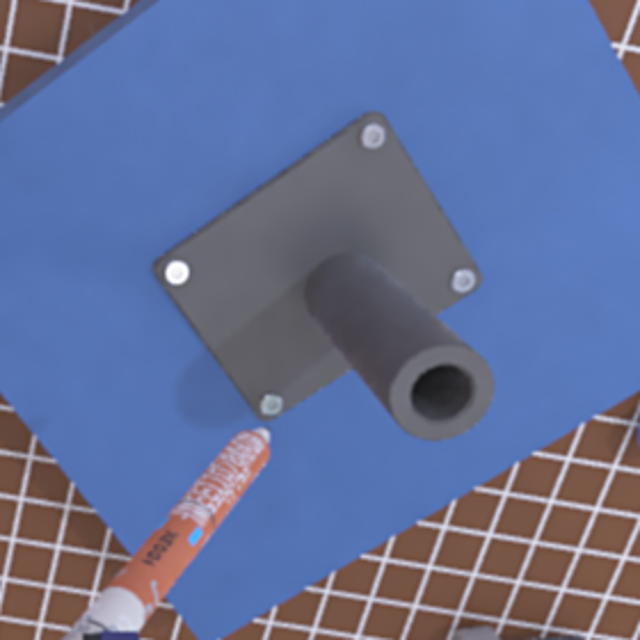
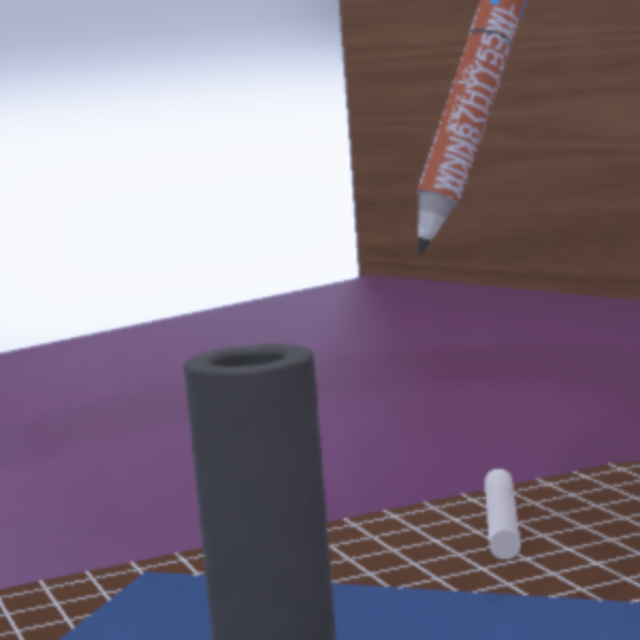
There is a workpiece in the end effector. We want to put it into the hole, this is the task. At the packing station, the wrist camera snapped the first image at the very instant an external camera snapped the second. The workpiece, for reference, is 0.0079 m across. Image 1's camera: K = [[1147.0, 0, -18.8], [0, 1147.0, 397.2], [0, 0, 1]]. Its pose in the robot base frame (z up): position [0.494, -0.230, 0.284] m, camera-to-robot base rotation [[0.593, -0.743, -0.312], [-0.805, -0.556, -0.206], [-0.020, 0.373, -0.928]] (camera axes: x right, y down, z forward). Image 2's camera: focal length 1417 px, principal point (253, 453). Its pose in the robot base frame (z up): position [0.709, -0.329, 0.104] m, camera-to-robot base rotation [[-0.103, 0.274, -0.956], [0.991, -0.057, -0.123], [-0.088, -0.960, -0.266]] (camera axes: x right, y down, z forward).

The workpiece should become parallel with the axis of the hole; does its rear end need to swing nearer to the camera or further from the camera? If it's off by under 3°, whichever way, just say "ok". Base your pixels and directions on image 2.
Nearer
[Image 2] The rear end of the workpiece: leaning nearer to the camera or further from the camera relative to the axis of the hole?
Further
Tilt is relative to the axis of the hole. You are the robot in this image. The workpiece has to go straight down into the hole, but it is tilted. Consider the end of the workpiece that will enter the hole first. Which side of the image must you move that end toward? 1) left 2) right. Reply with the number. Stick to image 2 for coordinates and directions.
2
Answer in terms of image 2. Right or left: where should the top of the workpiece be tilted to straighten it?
left
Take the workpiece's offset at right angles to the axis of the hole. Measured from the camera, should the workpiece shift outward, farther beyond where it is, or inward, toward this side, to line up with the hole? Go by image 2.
Inward
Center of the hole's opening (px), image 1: (442, 394)
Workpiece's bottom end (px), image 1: (266, 428)
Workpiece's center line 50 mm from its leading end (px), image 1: (173, 544)
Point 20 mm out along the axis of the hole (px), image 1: (478, 431)
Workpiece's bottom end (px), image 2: (419, 253)
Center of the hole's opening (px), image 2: (248, 357)
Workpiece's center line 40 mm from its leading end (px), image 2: (488, 46)
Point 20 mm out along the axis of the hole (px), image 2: (237, 238)
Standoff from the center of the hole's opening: 11.7 mm
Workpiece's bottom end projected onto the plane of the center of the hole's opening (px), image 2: (423, 317)
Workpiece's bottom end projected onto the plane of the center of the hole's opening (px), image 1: (255, 406)
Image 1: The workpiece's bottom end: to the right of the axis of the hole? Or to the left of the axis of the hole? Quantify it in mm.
Left, 39.1 mm
